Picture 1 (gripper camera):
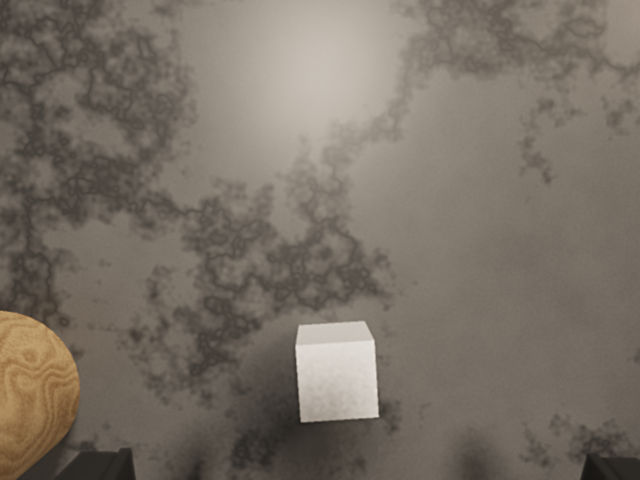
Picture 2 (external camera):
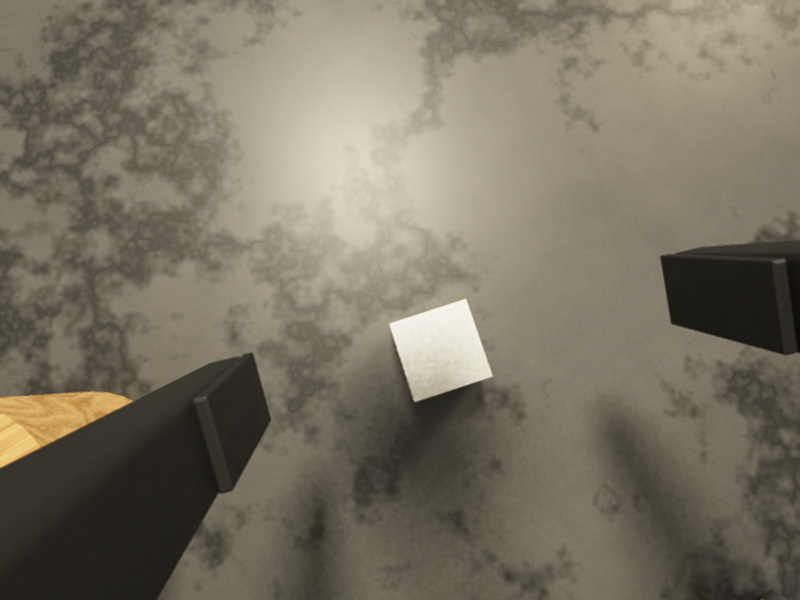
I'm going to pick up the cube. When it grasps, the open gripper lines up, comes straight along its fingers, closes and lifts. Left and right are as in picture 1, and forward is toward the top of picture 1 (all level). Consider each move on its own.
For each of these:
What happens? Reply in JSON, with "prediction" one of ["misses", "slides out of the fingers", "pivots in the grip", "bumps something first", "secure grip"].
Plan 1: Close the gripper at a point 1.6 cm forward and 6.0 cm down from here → {"prediction": "secure grip"}
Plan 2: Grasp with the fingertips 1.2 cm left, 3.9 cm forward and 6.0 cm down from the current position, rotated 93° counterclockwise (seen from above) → {"prediction": "bumps something first"}
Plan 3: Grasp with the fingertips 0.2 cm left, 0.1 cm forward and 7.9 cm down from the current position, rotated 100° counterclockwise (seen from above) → {"prediction": "bumps something first"}
